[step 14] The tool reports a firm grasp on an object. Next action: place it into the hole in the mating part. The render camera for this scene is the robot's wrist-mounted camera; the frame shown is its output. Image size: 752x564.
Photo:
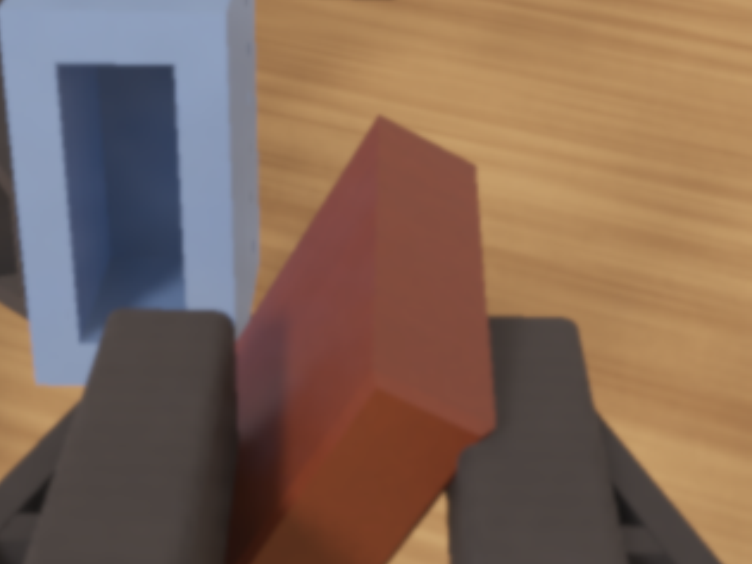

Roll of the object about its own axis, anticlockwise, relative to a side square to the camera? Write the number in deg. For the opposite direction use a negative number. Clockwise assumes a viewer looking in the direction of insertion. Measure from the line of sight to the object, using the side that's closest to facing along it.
-27
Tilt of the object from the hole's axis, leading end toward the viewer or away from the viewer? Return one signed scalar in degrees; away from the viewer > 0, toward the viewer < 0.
-7
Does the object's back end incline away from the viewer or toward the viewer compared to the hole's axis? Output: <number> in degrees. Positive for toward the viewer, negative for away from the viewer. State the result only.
-7
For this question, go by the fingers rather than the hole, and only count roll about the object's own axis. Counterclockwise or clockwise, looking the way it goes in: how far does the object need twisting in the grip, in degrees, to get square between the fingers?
counterclockwise, 29 degrees
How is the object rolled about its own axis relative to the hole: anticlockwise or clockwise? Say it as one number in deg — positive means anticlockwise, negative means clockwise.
-29
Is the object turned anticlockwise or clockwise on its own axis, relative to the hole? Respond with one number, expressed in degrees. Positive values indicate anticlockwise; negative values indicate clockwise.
-29
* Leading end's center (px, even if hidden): (351, 253)
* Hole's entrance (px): (124, 210)
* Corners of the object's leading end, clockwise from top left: (381, 120), (464, 163), (323, 372), (245, 336)
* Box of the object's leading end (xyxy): [245, 120, 464, 372]
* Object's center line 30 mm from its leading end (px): (339, 509)
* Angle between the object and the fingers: 7 deg
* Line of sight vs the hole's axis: 24 deg
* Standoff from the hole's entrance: 5.4 mm
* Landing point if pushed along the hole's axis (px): (352, 224)
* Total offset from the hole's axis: 17.9 mm
